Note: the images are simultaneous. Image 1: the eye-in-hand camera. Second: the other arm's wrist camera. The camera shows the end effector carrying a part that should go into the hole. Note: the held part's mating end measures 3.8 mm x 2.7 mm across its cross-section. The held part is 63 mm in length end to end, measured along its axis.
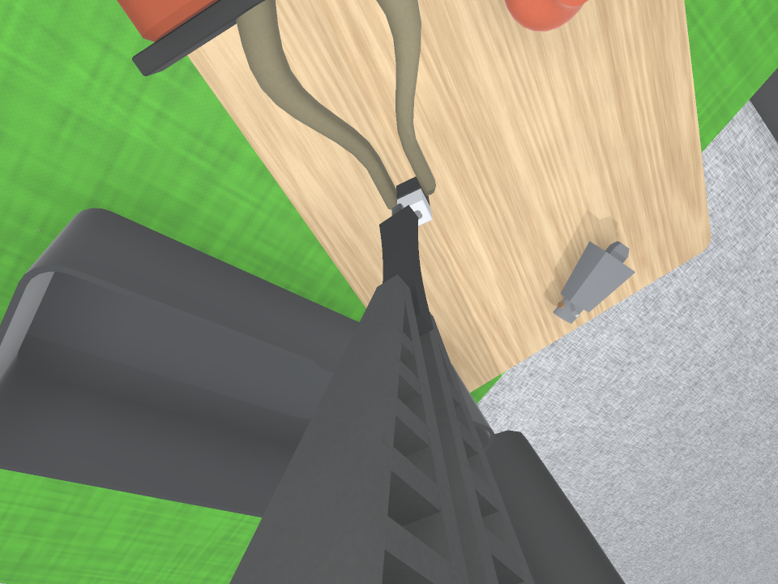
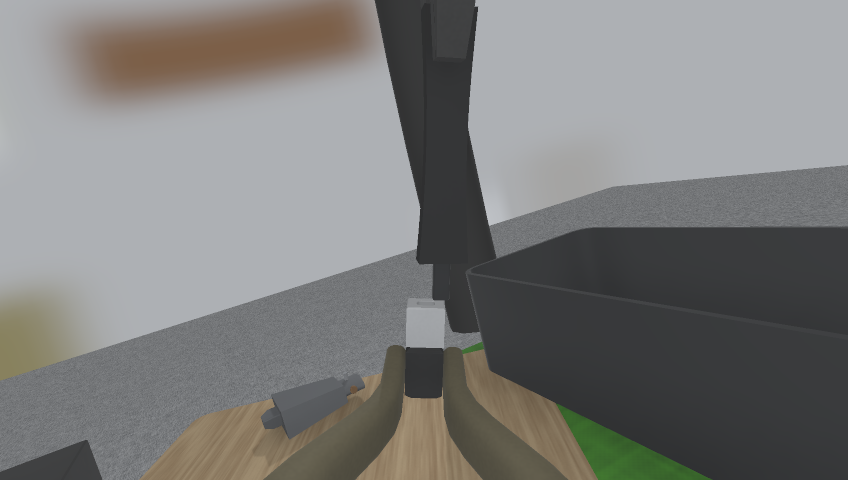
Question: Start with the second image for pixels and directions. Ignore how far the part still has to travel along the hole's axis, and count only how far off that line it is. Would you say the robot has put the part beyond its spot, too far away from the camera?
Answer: No

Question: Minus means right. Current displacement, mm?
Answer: -3.4 mm
